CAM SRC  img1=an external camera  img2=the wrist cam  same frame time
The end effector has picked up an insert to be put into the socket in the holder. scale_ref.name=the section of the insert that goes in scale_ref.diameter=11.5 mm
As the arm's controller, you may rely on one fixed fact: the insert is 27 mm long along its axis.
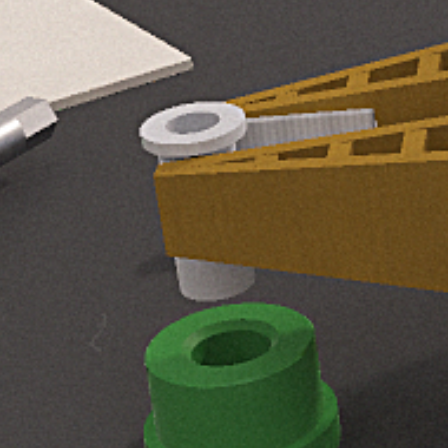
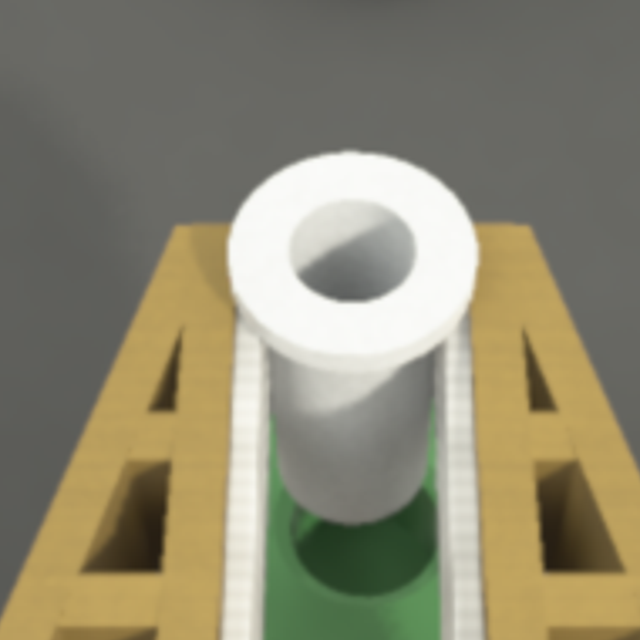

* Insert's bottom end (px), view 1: [218, 282]
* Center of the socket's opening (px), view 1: [229, 342]
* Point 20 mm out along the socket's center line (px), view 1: [212, 224]
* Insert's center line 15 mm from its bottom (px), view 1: [203, 193]
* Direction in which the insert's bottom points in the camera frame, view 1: [0.09, 0.94, 0.33]
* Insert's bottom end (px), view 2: [352, 455]
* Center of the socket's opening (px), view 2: [365, 520]
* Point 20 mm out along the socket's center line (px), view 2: [367, 397]
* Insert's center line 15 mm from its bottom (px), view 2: [352, 349]
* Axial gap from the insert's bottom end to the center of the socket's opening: 11 mm
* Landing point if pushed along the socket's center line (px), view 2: [352, 517]
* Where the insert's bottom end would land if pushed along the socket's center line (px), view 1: [227, 345]

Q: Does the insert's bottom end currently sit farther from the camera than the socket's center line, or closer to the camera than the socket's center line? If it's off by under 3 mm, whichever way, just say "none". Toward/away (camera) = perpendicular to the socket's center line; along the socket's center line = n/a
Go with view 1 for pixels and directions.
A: none

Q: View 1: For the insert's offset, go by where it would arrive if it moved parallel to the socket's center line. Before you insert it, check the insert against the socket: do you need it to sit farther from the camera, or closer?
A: Farther
